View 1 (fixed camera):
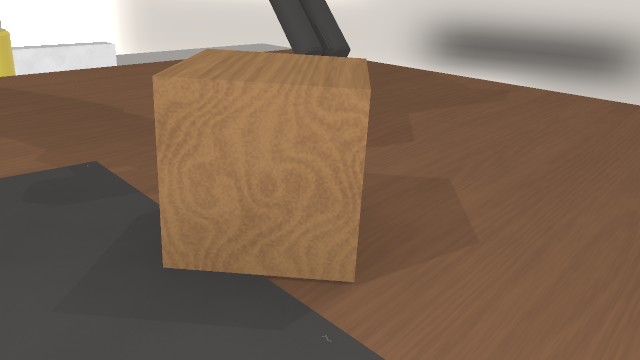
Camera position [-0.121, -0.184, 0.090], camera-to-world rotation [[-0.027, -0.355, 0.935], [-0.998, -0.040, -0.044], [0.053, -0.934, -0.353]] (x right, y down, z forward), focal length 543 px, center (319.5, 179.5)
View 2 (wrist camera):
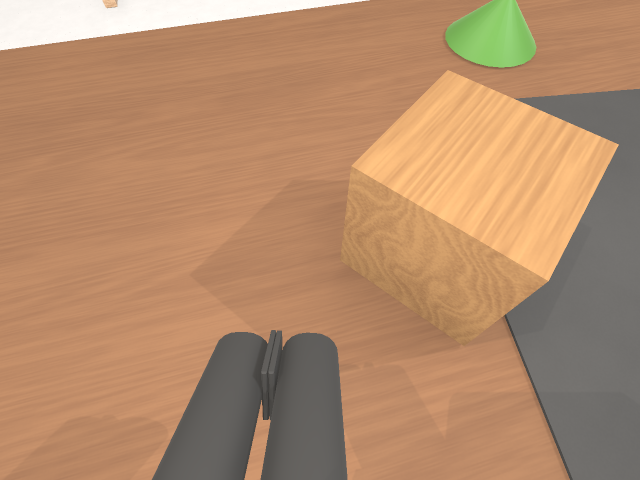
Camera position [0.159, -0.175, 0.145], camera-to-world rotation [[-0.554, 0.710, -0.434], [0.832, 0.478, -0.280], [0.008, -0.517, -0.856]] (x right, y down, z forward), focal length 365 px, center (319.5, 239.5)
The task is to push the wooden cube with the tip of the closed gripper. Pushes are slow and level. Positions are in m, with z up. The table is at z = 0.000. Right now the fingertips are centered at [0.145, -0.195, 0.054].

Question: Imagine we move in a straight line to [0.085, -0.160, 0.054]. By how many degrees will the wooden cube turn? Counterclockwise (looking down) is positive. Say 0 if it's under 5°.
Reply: 21

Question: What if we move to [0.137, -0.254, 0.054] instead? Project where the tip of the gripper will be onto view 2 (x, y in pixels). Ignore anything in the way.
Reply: [137, 220]

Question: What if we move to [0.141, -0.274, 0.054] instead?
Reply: [83, 198]

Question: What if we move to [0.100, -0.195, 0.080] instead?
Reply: [381, 164]

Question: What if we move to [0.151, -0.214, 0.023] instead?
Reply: [228, 358]

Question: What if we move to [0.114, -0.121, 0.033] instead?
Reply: [567, 429]

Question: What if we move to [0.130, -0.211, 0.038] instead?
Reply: [272, 295]

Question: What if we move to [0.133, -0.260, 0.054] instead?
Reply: [135, 200]
